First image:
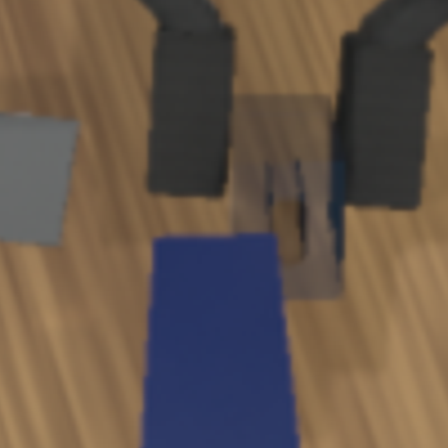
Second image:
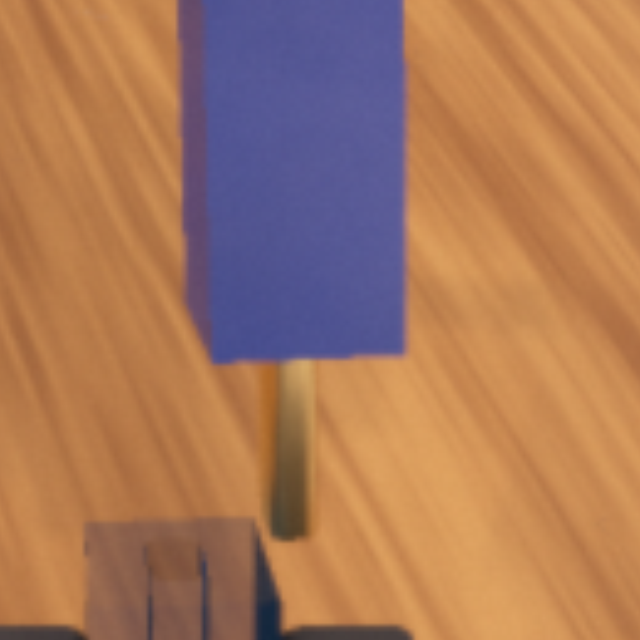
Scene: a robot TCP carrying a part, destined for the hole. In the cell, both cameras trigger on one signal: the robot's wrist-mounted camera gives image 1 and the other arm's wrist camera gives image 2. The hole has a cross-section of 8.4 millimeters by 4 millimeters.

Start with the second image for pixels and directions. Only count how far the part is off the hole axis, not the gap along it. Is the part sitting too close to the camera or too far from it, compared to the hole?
Too far
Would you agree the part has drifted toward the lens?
No
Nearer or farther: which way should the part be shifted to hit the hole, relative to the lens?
Nearer
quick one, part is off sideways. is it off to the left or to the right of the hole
to the right
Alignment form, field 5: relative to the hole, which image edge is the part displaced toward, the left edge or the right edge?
Right edge
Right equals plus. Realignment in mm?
-7.9 mm
